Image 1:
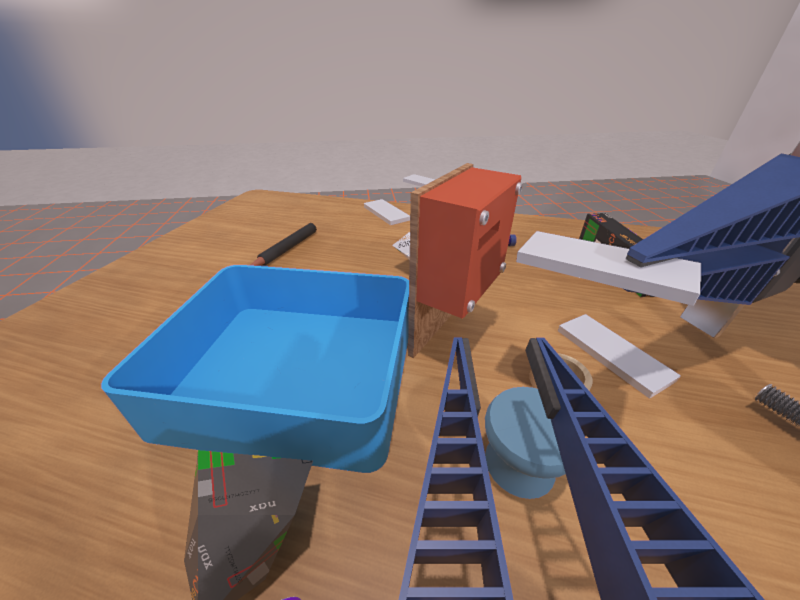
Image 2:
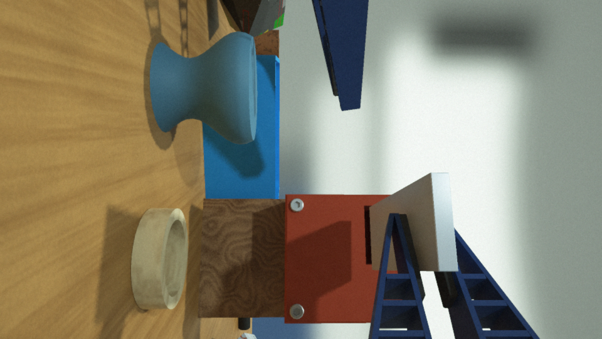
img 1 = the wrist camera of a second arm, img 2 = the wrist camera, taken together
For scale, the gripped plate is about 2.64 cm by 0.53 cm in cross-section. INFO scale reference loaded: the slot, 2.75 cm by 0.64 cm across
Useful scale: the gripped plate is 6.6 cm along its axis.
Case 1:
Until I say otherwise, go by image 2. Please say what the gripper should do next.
Swing the gripped plate's rear end 3° left, pivoting on its tip. Shift the gripped plate 1.9 mm right and 2.2 mm toward the top of the picture. Then guide it straight in.
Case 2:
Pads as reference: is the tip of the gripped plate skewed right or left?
Left
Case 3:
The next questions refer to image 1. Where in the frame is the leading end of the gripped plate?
(526, 245)
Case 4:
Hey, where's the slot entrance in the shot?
(489, 234)
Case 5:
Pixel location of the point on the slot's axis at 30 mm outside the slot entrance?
(551, 250)
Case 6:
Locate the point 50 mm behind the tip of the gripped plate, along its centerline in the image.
(649, 272)
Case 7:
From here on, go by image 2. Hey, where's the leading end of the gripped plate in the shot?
(376, 238)
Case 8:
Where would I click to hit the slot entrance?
(371, 234)
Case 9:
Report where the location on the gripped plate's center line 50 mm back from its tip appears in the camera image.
(421, 226)
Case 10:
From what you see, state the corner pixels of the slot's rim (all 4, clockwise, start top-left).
(364, 205), (377, 205), (379, 264), (366, 264)
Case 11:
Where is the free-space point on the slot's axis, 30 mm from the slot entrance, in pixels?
(387, 231)
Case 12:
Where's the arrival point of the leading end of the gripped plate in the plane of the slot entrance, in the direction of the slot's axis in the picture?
(368, 239)
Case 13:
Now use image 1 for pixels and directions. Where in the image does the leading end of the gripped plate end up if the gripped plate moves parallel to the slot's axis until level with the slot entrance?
(490, 236)
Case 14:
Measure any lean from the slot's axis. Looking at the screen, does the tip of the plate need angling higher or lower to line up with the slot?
Higher
